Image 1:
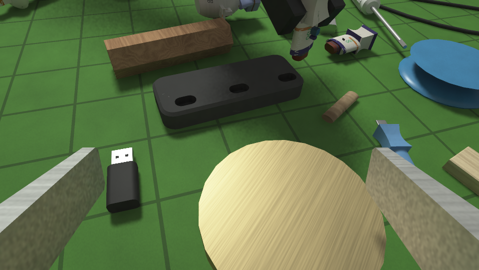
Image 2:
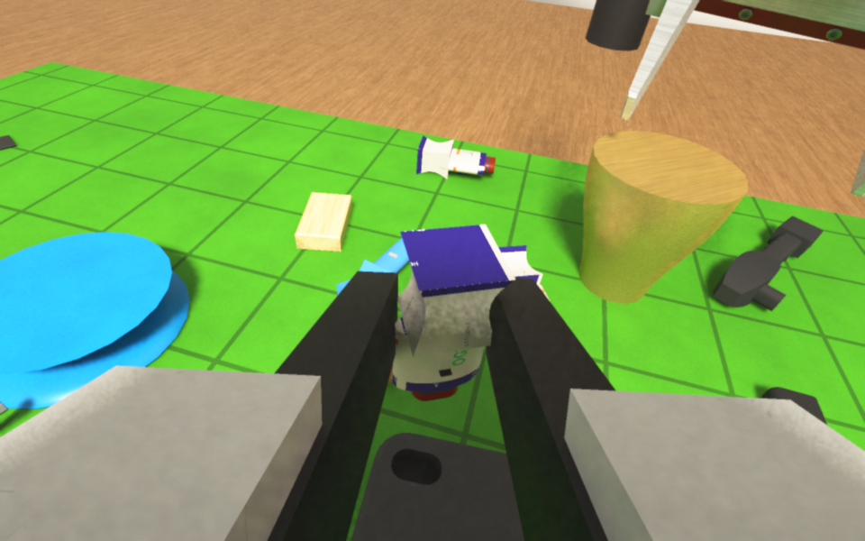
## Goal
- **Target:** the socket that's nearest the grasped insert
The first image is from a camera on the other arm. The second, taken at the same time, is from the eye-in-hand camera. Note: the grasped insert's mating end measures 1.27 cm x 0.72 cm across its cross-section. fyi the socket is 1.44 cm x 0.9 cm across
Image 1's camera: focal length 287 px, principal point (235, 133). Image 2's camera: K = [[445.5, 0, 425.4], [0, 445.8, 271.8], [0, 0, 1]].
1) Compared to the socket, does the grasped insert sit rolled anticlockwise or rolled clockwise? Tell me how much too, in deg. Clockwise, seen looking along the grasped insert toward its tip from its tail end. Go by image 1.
Anticlockwise, 25 degrees

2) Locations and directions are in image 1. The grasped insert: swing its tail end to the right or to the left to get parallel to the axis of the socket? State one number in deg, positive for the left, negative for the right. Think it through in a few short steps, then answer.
Tip at (299, 56)
30 mm back along its center line: (309, 11)
If it were straight, that would be at (310, 11)
The difference has a component of 0.3 px to the left
At about 1.75 px/mm, that's 0.3 / 1.75 = 0.2 mm
Its tail end leans asin(0.2 / 30) = 0° that way
So: 0

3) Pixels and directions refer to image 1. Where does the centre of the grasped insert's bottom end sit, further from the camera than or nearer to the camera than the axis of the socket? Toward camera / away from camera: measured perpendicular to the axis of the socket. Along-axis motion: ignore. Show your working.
Image 1: tip at (299, 56), socket at (287, 77)
Image 2: tip at (434, 388), socket at (416, 466)
Let g be the gap along the axis, d the offset away from image 1's camera, and s the offset to the right in image 1
s ≈ 5.3 mm
In image 1 it looks 14.4 mm out along the axis: 0.82 g + 0.58 d - 0.01 s = 14.4
In image 2 it looks 19.2 mm out along the axis: 0.41 g - 0.68 d + 0.61 s = 19.2
Solving: g = 24.0 mm, d = -9.0 mm
So: Nearer

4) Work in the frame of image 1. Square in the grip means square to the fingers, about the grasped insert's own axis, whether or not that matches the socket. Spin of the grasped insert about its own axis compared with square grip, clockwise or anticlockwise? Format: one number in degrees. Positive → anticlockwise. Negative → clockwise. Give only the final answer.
17
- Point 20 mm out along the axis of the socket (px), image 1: (292, 53)
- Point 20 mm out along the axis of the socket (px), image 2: (421, 430)
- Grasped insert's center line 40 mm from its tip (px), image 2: (451, 277)
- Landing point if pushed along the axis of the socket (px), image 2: (427, 433)
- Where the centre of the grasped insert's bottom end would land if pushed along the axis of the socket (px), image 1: (292, 85)

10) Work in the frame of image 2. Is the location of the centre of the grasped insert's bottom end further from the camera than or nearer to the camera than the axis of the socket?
Further
